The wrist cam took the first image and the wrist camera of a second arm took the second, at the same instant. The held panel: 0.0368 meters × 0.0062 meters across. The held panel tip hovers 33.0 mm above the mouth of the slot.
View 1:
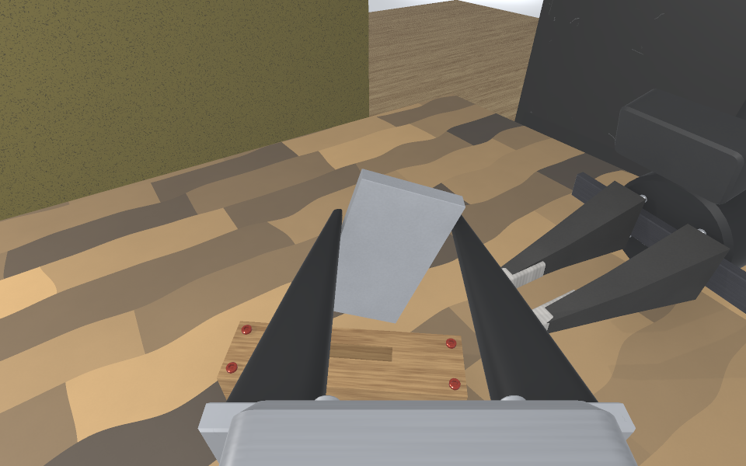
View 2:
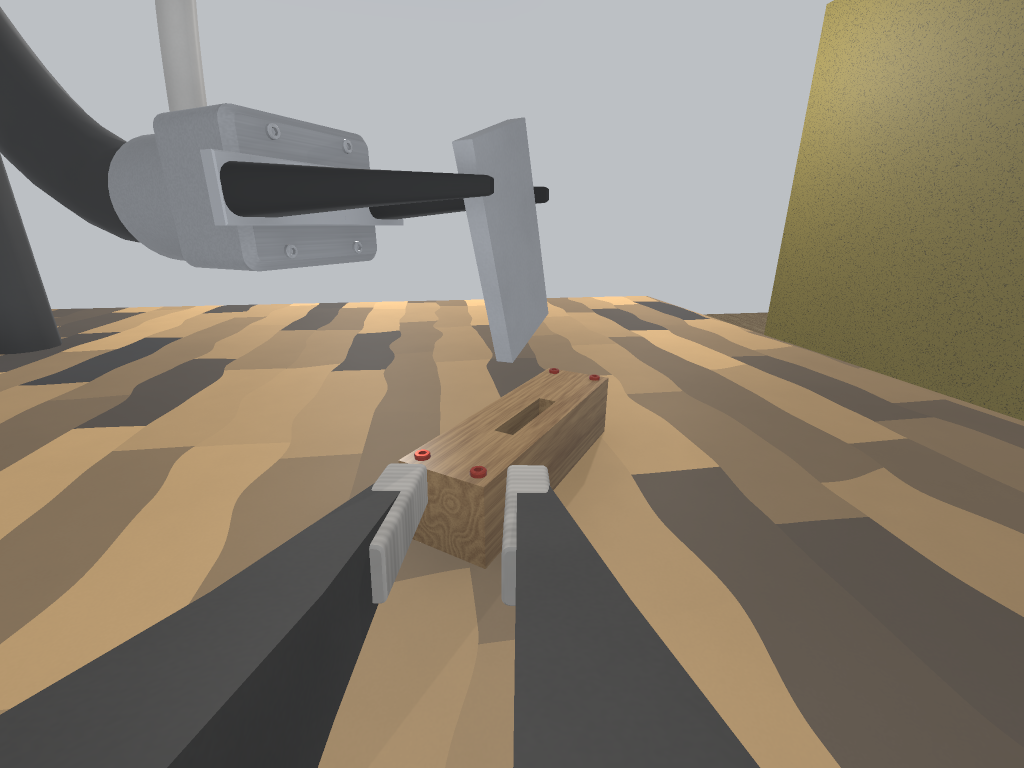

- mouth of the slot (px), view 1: (353, 351)
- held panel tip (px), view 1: (356, 310)
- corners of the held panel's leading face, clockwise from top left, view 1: (316, 296), (394, 312), (395, 323), (314, 307)
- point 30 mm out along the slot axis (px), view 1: (351, 313)
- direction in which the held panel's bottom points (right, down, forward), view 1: [-0.31, 0.72, 0.62]
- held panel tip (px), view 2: (524, 336)
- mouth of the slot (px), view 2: (527, 414)
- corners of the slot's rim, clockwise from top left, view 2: (494, 430), (539, 398), (556, 401), (512, 435)
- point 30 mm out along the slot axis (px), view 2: (528, 342)
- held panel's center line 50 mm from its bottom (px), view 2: (502, 198)
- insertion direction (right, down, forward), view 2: [0.00, 0.94, 0.33]
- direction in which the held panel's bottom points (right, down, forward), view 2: [0.15, 0.81, 0.56]
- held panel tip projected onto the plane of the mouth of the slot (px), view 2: (523, 416)
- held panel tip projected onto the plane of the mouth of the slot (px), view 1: (357, 353)

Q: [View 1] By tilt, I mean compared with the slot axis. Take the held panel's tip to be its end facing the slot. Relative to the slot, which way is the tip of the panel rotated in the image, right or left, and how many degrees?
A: Left, 18 degrees

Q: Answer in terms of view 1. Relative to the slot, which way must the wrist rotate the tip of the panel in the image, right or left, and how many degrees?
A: Right, 18 degrees

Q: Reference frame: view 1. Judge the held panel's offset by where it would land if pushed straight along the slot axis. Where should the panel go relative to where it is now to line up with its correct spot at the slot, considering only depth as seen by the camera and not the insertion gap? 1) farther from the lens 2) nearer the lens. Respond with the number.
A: 1

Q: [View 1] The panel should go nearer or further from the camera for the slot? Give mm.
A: Further, 0.9 mm.

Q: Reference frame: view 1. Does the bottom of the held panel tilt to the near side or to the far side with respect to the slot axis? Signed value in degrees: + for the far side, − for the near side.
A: 3

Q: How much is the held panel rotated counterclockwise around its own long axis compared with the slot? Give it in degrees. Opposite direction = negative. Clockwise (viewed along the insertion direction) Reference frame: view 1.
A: 5

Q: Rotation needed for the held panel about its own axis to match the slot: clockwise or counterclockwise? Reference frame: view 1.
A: clockwise

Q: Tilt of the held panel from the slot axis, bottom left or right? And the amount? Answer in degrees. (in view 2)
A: right, 8°

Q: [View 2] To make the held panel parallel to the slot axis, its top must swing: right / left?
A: right
